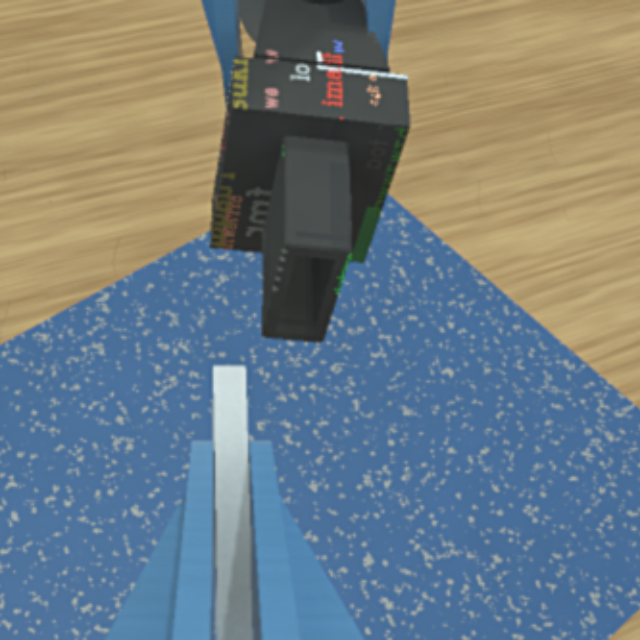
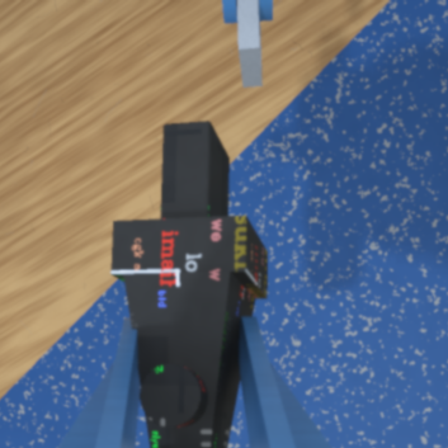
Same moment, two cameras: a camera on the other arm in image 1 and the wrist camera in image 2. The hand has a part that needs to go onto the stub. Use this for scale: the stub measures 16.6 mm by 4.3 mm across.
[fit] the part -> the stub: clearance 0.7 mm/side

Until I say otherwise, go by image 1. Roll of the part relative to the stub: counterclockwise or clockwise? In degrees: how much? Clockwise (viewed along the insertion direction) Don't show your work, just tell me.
Counterclockwise, 5.9 deg
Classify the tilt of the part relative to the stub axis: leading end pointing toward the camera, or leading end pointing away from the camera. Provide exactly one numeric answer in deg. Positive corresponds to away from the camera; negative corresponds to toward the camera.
-3.1
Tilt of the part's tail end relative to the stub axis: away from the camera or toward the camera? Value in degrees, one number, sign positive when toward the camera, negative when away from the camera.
-3.1
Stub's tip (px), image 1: [228, 397]
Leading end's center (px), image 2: [198, 141]
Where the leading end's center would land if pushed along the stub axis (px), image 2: [197, 70]
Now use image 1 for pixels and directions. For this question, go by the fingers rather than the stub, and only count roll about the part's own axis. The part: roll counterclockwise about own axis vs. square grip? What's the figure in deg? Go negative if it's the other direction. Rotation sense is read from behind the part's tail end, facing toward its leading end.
13.4
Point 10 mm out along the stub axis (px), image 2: [252, 111]
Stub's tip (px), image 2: [250, 68]
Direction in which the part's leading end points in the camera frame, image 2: [0.03, -0.99, 0.14]
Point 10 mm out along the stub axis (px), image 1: [226, 338]
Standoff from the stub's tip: 16 mm
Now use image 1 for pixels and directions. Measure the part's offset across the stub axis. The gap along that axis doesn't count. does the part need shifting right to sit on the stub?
no
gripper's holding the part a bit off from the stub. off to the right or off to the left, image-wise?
to the right
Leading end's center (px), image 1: [304, 297]
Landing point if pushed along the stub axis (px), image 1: [310, 393]
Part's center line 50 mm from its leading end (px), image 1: [302, 61]
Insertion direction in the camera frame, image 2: [-0.01, -0.98, 0.19]
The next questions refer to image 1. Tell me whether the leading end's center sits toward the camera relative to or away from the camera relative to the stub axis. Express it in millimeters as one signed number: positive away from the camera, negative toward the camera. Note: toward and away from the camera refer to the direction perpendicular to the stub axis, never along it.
0
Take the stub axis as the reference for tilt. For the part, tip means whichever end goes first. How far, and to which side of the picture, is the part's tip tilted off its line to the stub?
2.4° to the left
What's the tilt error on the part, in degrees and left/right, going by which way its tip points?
2.4° left
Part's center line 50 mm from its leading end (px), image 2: [192, 376]
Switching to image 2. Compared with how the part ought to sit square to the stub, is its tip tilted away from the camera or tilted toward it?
Toward it
